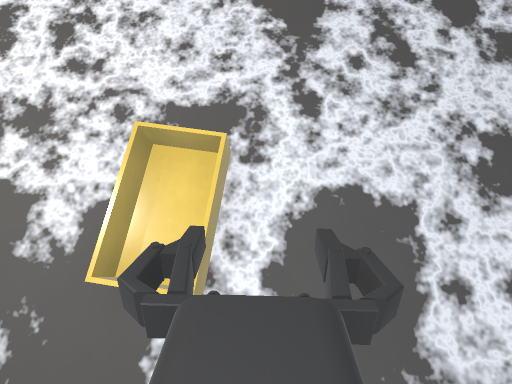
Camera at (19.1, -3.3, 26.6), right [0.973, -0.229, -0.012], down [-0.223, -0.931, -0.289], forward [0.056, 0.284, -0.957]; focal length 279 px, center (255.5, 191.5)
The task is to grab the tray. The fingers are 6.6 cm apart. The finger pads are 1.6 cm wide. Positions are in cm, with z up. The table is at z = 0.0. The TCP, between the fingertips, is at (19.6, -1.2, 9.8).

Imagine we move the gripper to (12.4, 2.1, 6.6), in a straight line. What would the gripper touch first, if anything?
Nothing

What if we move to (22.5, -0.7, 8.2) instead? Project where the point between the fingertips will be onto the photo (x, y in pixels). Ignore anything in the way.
(301, 225)

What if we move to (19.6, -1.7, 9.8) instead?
(262, 247)

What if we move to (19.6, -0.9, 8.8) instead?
(258, 235)

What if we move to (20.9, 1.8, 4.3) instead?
(266, 208)

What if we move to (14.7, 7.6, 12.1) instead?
(147, 109)

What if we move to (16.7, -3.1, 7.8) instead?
(223, 283)

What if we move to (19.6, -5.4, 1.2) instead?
(271, 300)

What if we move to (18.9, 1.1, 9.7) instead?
(241, 205)
